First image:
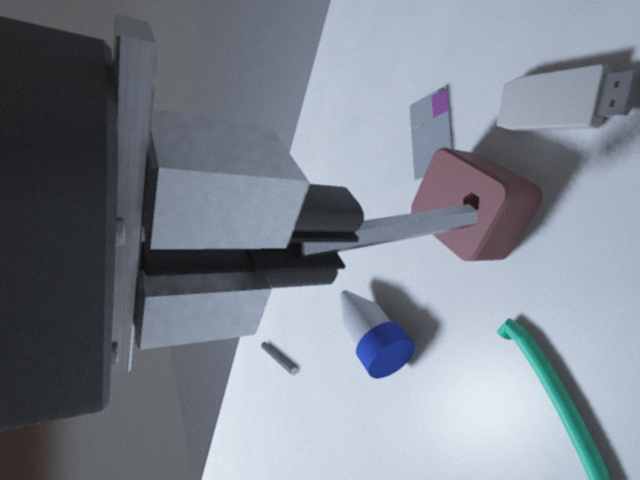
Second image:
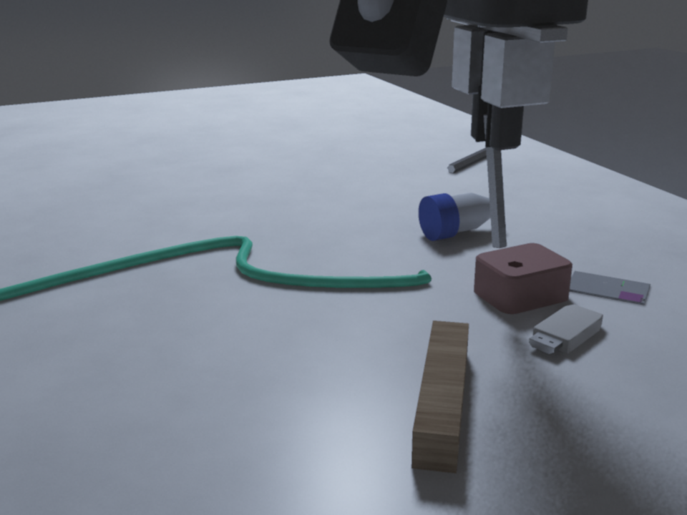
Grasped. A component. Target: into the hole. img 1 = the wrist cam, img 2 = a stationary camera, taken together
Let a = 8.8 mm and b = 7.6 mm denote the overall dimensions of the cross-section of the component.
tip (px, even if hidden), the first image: (469, 215)
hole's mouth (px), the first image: (471, 203)
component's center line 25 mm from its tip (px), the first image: (419, 224)
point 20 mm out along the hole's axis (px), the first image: (436, 200)
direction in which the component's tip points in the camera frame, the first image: [0.87, -0.15, 0.47]
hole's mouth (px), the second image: (515, 264)
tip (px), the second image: (499, 246)
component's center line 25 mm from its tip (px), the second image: (497, 201)
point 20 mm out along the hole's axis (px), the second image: (518, 231)
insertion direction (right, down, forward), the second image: [0.01, 0.92, 0.40]
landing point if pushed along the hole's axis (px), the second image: (498, 268)
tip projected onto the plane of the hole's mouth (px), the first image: (492, 217)

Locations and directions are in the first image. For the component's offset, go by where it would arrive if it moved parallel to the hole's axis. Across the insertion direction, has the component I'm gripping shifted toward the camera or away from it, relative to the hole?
It has shifted toward the camera.

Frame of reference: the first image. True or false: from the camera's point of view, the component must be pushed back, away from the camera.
True

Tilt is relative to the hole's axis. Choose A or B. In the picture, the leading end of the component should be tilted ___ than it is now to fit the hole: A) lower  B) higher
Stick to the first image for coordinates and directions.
A

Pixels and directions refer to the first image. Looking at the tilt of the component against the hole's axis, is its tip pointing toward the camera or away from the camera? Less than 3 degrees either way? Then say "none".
none

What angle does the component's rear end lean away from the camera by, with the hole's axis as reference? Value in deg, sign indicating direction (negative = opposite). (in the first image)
+1

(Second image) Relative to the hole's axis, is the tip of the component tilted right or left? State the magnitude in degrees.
7 degrees right

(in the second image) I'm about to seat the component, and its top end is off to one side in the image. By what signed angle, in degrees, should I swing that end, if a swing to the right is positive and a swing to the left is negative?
7°
